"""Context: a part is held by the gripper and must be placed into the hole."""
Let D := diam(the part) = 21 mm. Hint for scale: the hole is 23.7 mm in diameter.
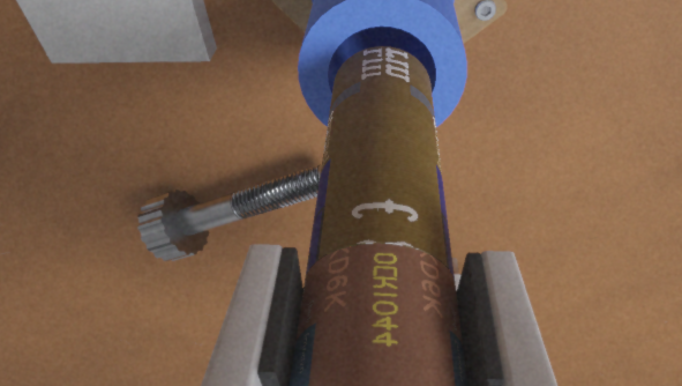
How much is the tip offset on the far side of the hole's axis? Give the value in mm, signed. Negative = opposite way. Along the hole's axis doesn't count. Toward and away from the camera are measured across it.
1.1
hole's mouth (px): (381, 78)
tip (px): (382, 91)
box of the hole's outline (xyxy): [328, 26, 436, 123]
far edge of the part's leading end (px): (381, 130)
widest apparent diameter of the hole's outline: 108 px
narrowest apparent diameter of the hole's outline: 97 px
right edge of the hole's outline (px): (436, 79)
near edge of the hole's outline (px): (382, 26)
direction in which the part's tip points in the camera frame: [0.03, -0.72, 0.69]
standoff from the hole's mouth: 3.2 mm
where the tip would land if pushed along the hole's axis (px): (382, 83)
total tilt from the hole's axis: 0°
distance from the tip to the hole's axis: 1.1 mm
